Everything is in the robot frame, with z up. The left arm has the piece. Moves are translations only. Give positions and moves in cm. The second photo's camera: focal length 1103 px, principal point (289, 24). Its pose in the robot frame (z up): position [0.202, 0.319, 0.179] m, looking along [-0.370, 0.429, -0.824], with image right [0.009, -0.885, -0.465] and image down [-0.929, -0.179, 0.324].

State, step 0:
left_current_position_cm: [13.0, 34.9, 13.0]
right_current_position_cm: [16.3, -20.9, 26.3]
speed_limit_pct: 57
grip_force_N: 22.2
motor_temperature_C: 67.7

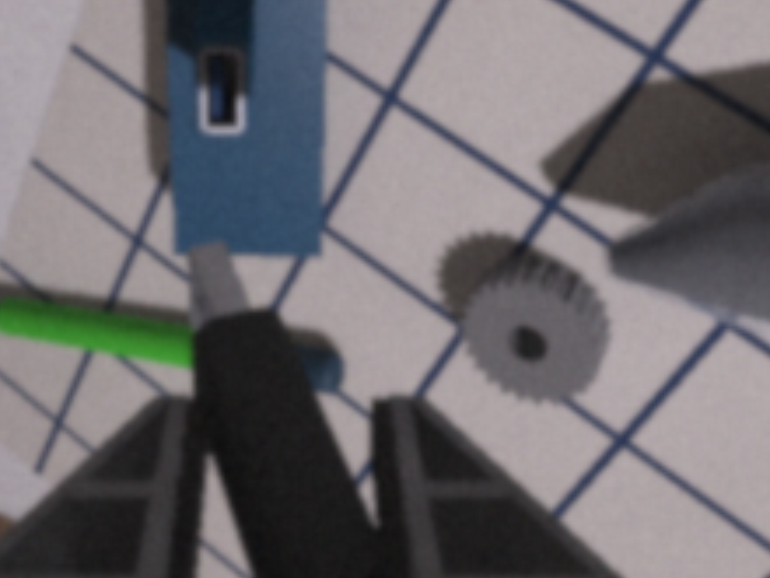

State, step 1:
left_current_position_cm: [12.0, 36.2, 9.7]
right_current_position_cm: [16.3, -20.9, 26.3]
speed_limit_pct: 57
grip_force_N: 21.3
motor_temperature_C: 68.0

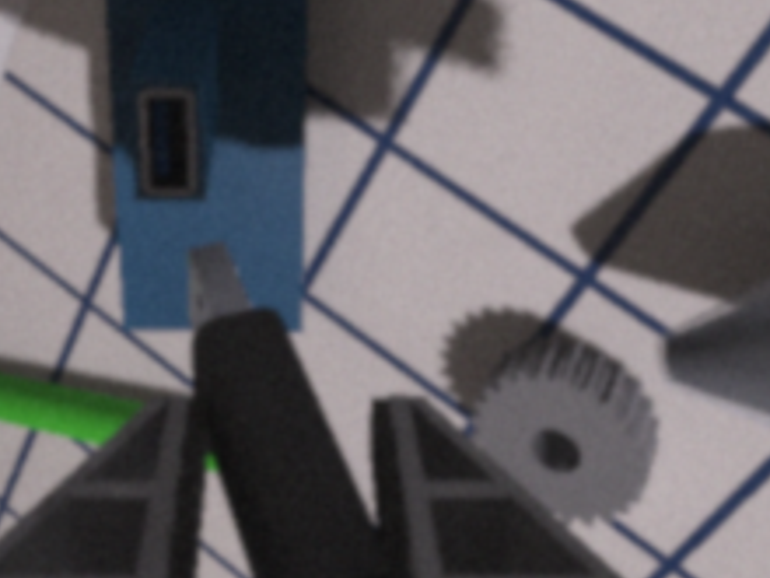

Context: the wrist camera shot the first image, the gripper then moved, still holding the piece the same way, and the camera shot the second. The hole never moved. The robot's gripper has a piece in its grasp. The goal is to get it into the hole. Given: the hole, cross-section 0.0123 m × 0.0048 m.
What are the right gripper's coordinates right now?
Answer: [16.3, -20.9, 26.3]

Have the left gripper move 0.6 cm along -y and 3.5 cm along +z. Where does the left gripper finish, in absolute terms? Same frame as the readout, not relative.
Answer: [12.0, 35.6, 13.2]

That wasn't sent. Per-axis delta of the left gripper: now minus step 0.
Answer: [-1.0, 1.3, -3.3]
